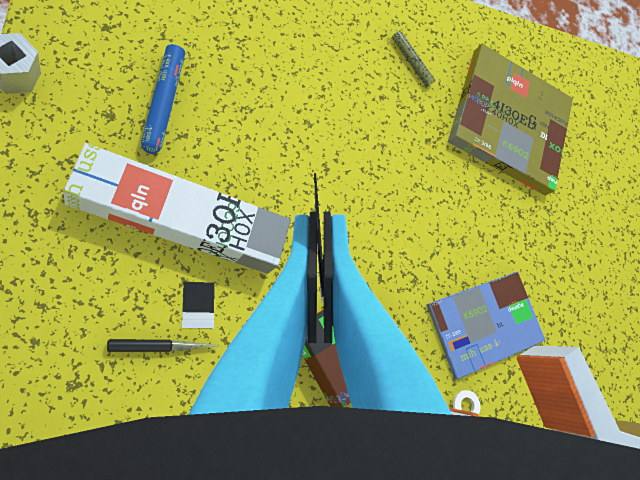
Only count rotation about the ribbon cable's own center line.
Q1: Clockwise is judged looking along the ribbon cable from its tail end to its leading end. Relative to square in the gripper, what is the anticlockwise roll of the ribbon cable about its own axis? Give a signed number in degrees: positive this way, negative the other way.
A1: 4
